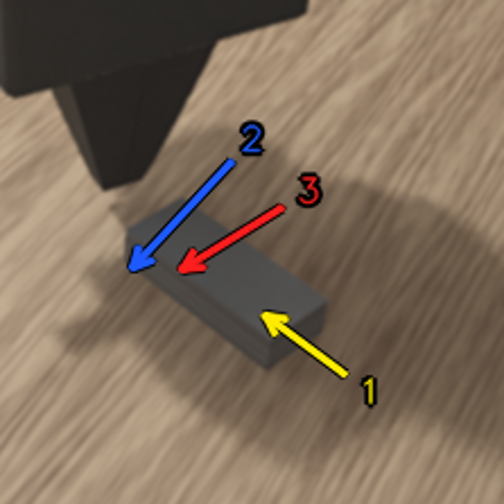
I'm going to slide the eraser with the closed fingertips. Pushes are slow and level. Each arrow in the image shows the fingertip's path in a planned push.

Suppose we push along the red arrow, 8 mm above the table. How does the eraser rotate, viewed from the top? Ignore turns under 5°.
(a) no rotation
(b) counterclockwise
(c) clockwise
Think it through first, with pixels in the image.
The push goes from (281, 208) to (182, 269).
In the image, it goes mostly left.
The center of mass is at (221, 279).
The push's line passes above the center of mass.
Pushing left, above the center of mass, turns it counterclockwise.
Answer: b
